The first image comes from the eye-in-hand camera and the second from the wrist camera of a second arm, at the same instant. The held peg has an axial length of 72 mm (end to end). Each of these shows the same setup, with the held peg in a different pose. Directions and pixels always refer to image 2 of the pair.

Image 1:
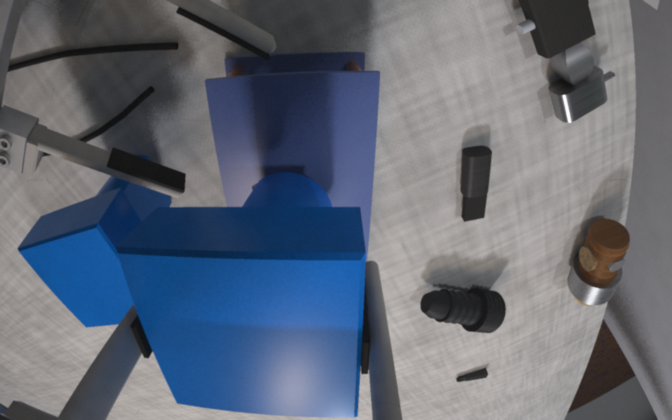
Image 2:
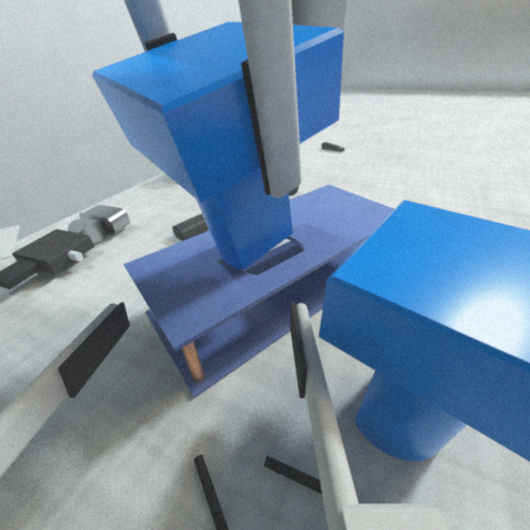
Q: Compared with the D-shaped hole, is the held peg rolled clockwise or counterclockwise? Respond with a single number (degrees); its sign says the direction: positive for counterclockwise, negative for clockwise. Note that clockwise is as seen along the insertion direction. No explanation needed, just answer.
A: 0

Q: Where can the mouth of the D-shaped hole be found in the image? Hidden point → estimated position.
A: (268, 252)

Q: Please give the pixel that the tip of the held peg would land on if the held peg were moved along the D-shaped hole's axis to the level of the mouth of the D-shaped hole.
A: (256, 252)

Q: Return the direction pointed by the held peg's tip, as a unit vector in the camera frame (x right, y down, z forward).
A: [0.16, 0.62, 0.77]

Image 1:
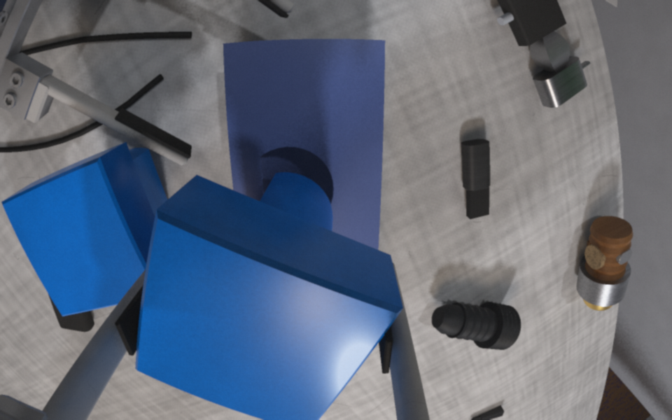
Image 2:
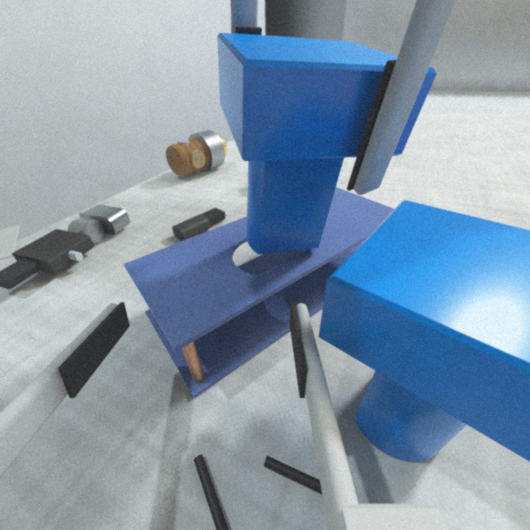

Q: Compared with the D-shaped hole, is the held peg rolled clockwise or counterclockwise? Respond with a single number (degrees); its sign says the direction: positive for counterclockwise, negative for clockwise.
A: -25

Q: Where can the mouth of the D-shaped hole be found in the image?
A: (268, 252)

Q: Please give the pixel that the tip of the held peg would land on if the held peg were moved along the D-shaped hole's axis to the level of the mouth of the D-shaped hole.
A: (282, 247)

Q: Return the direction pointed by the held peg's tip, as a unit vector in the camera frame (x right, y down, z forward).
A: [-0.07, 0.70, 0.71]

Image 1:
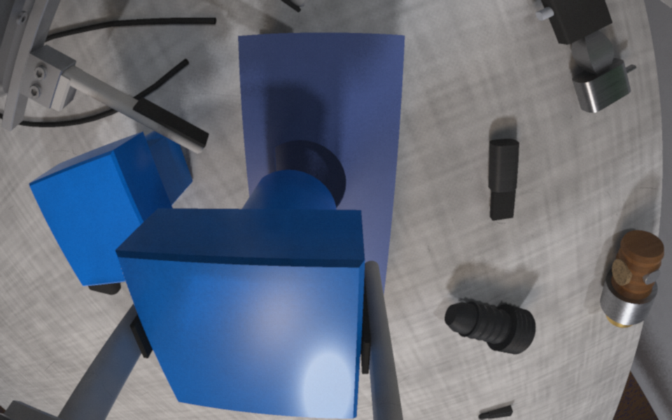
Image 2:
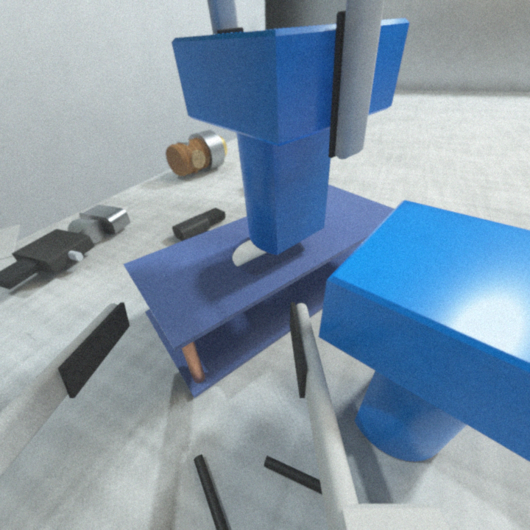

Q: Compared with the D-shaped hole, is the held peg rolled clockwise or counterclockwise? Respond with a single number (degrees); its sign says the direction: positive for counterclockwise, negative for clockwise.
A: 1

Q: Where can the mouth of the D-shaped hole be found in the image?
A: (268, 252)

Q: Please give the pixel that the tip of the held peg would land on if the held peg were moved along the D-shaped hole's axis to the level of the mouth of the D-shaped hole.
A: (286, 248)

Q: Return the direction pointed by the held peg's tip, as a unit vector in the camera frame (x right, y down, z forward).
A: [0.06, 0.75, 0.66]

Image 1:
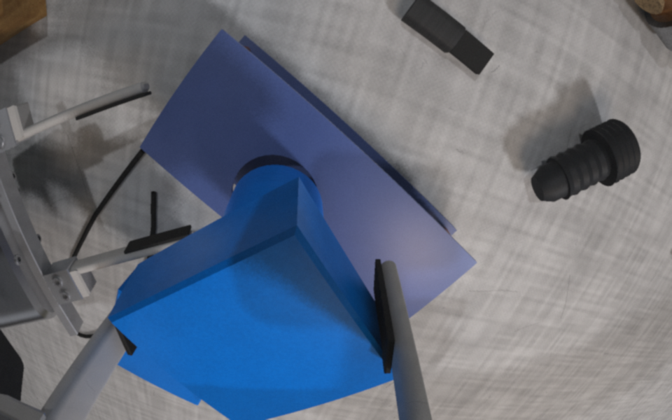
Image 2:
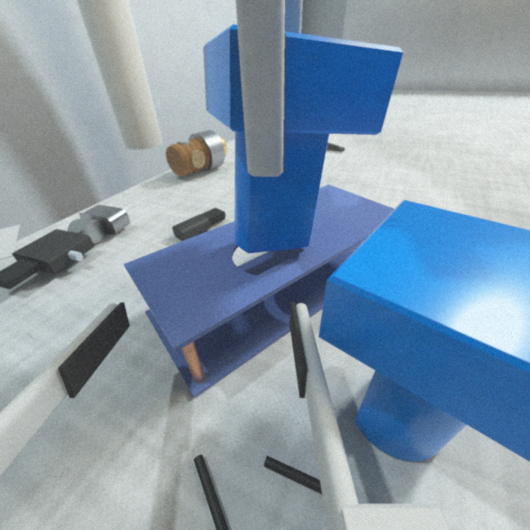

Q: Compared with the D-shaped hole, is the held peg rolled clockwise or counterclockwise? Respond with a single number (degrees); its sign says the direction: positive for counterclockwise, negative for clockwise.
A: -21

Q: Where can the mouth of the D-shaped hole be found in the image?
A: (268, 252)

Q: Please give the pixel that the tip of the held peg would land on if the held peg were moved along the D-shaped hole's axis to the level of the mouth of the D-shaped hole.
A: (272, 250)

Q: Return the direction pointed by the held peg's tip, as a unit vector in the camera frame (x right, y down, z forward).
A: [-0.07, 0.83, 0.56]
